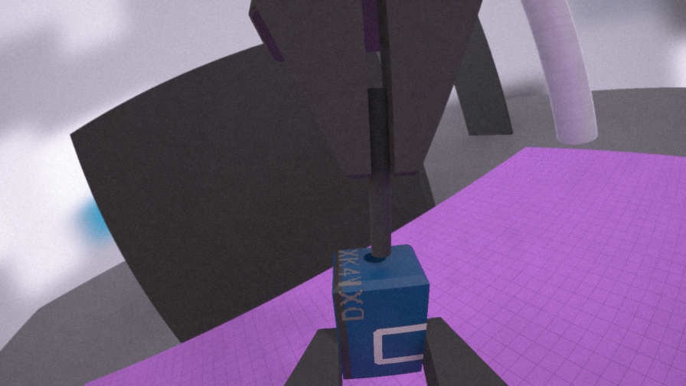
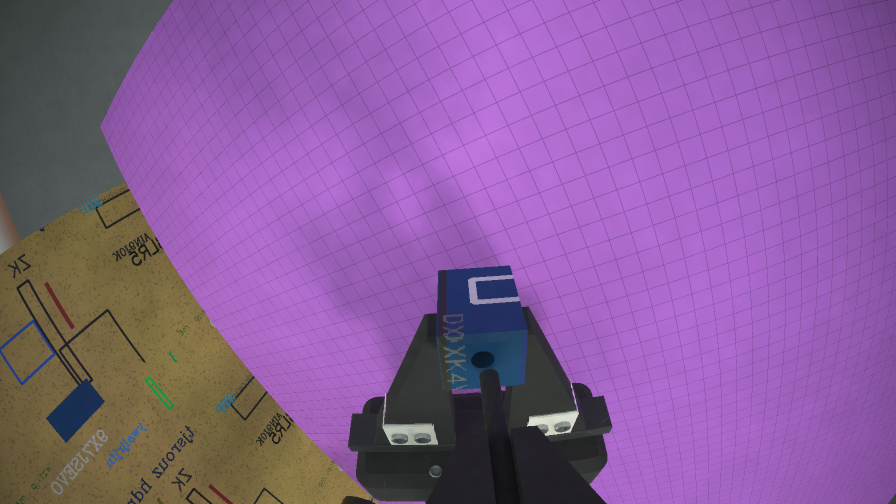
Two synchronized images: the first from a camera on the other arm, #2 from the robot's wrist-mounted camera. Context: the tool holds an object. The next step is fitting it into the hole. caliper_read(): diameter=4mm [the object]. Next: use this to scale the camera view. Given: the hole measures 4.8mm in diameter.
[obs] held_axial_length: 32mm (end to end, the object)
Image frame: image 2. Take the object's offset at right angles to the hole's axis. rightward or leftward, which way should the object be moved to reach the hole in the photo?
leftward
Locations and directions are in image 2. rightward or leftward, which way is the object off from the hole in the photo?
rightward
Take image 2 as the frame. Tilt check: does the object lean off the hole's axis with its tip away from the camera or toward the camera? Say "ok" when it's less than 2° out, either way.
ok
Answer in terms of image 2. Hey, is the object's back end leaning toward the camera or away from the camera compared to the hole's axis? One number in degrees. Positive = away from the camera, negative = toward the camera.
0
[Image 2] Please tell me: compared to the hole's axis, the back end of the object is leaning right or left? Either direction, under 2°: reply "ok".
ok
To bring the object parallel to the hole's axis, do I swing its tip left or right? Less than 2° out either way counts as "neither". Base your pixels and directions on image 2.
neither
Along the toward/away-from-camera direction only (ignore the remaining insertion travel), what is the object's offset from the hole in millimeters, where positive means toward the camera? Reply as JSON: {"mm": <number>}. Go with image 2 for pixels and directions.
{"mm": -2.6}
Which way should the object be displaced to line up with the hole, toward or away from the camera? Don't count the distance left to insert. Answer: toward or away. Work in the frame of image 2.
toward
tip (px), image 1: (381, 253)
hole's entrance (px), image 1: (375, 257)
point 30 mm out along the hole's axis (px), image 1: (366, 110)
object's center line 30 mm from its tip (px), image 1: (376, 98)
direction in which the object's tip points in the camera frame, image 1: [0.06, 0.96, 0.27]
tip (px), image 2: (488, 376)
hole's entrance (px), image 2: (482, 359)
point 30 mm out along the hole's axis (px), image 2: (496, 490)
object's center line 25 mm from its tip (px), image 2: (504, 481)
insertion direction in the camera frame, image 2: [-0.01, -0.47, 0.89]
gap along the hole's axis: 2.3 mm
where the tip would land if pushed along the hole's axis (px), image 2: (488, 368)
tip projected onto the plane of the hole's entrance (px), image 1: (381, 262)
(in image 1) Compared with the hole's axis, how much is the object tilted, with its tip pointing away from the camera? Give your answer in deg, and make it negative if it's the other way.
-1
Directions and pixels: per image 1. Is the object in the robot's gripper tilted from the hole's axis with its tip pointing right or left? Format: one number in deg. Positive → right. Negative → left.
-1
